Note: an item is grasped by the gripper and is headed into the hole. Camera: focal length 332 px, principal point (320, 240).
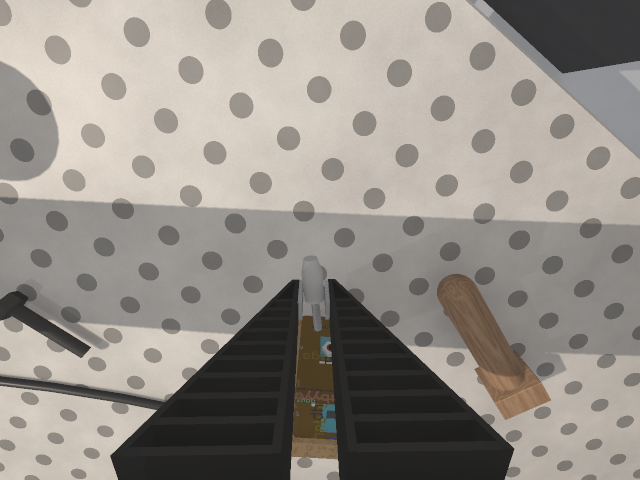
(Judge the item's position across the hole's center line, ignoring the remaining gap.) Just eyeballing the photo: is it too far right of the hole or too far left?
It's too far left.

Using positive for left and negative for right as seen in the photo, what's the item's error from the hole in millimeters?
+8.3 mm

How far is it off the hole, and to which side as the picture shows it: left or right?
8.3 mm to the left

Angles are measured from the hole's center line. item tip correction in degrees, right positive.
-10

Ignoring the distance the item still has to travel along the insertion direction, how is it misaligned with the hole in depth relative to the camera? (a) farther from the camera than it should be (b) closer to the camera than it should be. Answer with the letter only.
b

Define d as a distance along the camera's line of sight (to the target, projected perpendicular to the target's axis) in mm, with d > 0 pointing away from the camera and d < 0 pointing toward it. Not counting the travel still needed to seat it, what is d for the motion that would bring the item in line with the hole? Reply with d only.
1.9

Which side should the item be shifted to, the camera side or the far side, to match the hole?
The far side, 1.9 mm.
